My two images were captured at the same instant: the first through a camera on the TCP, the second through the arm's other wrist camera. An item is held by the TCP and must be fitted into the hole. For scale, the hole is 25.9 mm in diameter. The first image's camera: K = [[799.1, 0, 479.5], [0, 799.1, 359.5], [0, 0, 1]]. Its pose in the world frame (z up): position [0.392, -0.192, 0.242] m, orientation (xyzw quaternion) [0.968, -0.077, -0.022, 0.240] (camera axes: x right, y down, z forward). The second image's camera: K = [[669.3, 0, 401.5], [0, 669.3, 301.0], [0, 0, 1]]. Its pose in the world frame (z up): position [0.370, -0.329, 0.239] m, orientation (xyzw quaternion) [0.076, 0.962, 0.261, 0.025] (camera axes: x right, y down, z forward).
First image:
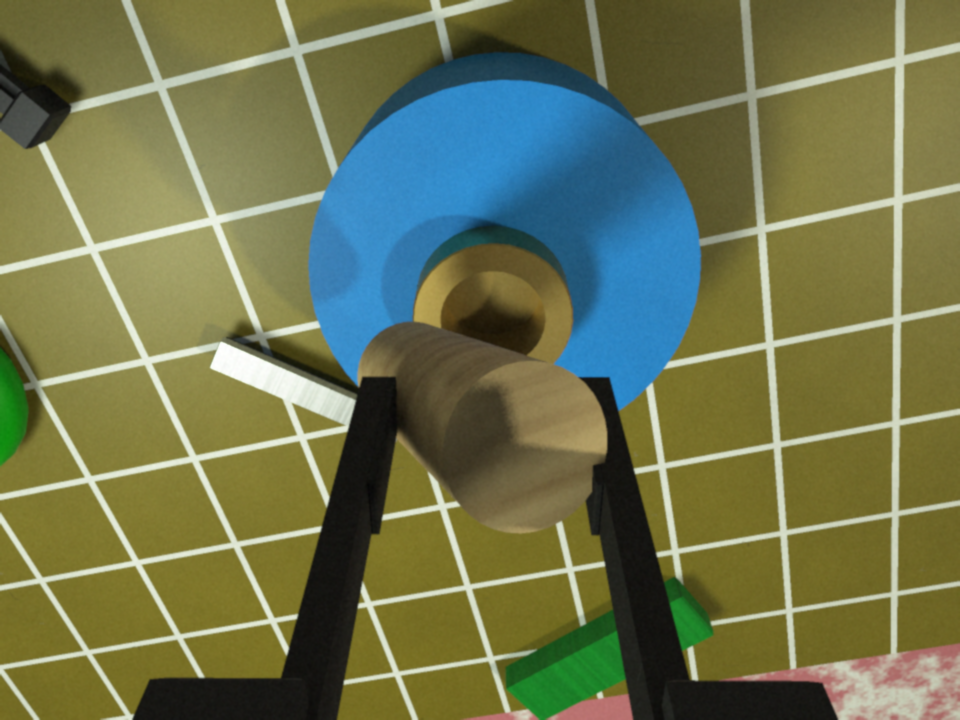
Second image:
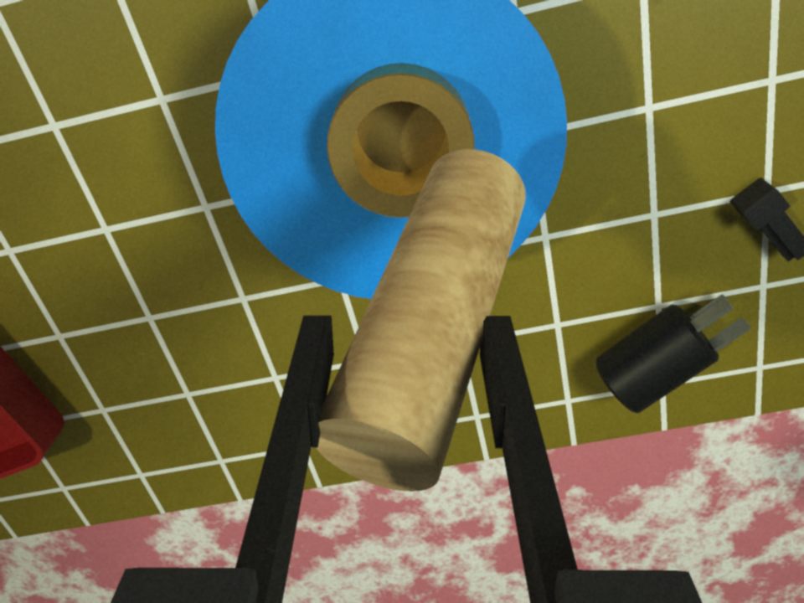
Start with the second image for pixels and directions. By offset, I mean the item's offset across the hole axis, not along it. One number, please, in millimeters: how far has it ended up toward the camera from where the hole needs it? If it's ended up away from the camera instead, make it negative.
-2.6 mm
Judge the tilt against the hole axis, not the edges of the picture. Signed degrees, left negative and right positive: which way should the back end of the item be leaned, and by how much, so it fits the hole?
+20°
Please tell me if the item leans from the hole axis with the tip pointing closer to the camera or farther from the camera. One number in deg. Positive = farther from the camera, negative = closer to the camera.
-18
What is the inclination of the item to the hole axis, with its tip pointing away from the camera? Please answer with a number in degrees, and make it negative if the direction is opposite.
-18
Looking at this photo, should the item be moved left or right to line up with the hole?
It should be moved left.
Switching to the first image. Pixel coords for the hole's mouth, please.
[492, 320]
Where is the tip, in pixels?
[411, 375]
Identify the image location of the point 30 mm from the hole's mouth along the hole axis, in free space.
[494, 380]
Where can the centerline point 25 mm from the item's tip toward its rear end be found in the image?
[440, 393]
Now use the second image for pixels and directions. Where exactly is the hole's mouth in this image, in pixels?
[400, 150]
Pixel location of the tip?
[476, 190]
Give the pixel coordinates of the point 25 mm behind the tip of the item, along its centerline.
[446, 267]
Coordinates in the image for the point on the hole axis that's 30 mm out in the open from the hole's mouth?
[399, 190]
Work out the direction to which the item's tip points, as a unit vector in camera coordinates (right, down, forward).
[0.31, -0.74, 0.60]
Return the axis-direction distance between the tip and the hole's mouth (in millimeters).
28.6
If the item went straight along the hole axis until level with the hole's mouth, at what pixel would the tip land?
[466, 151]
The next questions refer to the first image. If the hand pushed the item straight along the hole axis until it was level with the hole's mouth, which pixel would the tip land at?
[420, 318]
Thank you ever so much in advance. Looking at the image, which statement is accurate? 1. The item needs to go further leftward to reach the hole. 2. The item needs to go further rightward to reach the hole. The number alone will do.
2
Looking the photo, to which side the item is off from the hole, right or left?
Left
